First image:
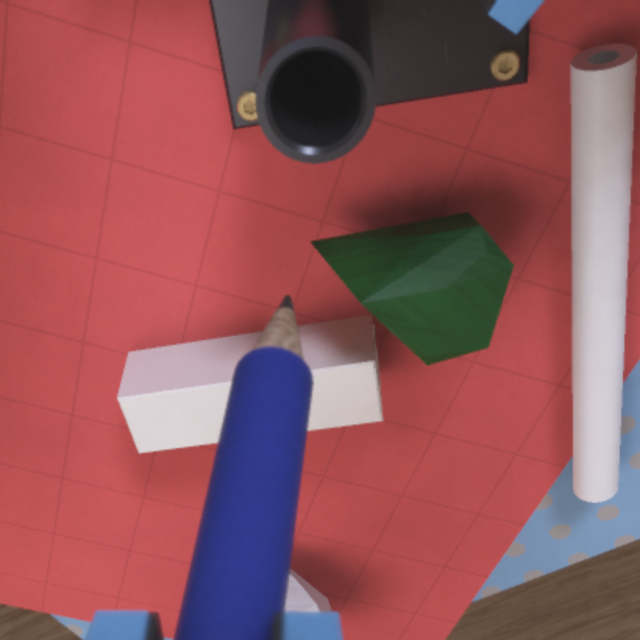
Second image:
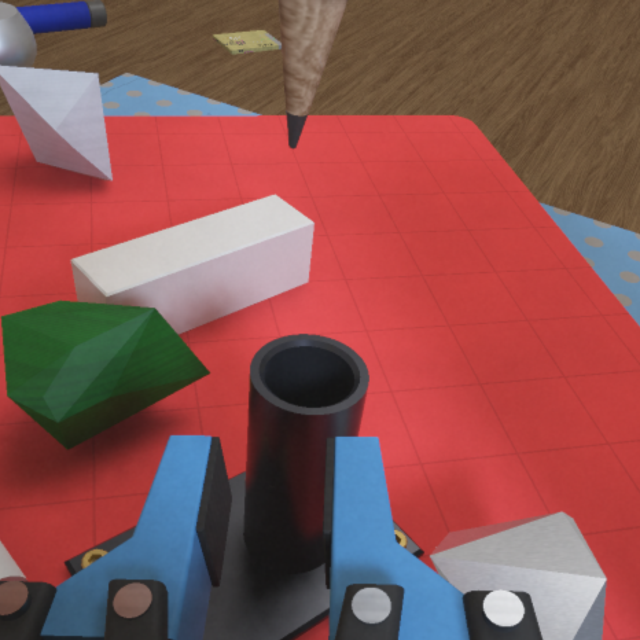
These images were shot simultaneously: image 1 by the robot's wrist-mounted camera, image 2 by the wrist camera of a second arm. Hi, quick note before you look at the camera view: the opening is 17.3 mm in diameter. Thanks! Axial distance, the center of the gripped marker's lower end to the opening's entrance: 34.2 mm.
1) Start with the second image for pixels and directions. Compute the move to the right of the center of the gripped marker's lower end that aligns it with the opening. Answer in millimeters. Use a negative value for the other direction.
6.9
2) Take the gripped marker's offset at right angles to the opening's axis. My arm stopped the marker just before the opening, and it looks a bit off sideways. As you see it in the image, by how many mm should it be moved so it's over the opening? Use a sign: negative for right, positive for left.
-6.9 mm
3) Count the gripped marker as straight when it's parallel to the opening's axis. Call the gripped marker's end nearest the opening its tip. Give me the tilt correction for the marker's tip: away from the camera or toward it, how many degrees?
Away from the camera, 2°
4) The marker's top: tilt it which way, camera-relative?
Toward the camera.
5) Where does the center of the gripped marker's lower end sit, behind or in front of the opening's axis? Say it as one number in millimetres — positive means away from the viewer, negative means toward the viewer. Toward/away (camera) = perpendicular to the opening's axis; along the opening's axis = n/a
19.5
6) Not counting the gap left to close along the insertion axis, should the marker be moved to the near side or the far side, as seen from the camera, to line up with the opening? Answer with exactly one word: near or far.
near
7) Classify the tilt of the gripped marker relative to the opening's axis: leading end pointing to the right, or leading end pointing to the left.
left
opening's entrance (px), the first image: [315, 102]
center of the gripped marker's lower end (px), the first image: [287, 298]
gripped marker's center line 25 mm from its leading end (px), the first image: [273, 381]
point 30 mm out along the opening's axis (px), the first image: [314, 174]
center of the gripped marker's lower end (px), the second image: [292, 147]
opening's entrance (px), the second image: [309, 372]
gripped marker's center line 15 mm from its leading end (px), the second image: [304, 56]
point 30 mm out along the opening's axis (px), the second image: [326, 232]
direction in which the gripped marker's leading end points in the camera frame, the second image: [-0.14, 0.72, 0.68]
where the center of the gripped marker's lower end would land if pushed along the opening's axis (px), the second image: [280, 306]
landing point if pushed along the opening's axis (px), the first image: [292, 207]
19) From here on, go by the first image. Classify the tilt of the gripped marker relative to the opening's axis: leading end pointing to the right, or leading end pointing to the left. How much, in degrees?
4° right
